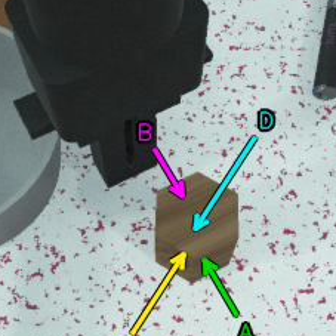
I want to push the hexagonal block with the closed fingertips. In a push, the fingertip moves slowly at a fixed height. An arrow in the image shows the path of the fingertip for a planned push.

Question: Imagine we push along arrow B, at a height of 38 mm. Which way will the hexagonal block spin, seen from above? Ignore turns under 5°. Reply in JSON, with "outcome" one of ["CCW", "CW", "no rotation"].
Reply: {"outcome": "no rotation"}
